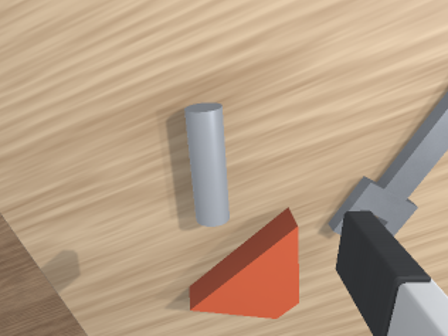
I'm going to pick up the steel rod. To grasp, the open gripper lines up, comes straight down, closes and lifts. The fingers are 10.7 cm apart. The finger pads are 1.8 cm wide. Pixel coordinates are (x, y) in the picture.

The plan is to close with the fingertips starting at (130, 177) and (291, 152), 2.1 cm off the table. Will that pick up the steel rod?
No
